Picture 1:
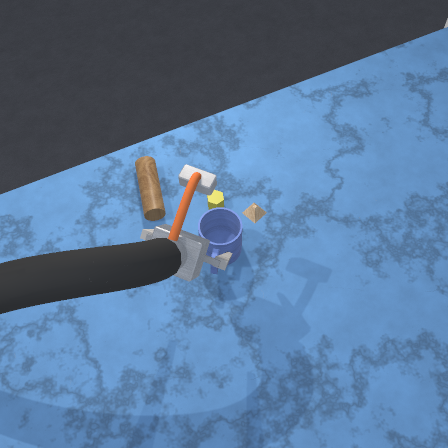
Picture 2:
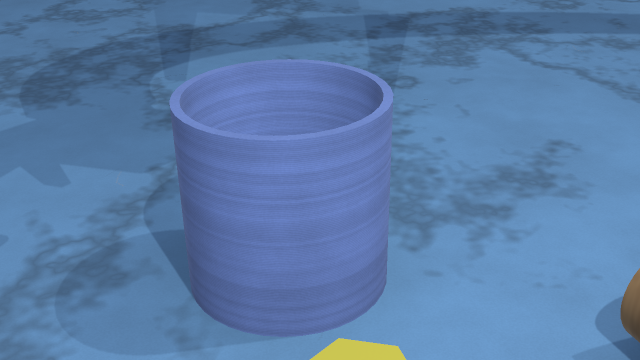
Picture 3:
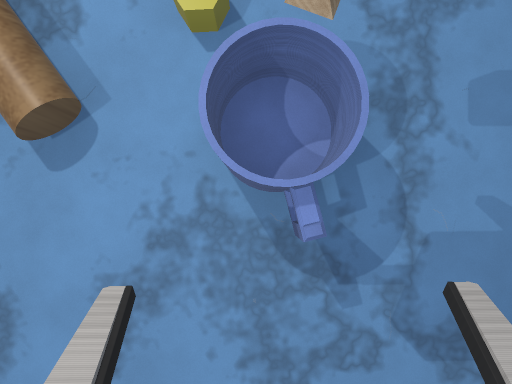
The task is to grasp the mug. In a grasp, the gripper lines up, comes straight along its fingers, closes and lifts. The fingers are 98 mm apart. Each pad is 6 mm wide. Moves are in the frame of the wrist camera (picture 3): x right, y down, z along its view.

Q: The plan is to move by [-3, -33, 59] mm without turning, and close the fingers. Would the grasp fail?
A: Yes

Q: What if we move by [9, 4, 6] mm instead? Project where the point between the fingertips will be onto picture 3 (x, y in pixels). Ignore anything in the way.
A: [315, 295]

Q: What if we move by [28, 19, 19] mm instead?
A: [360, 327]

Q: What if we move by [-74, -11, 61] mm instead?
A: [122, 233]

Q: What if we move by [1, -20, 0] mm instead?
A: [292, 224]
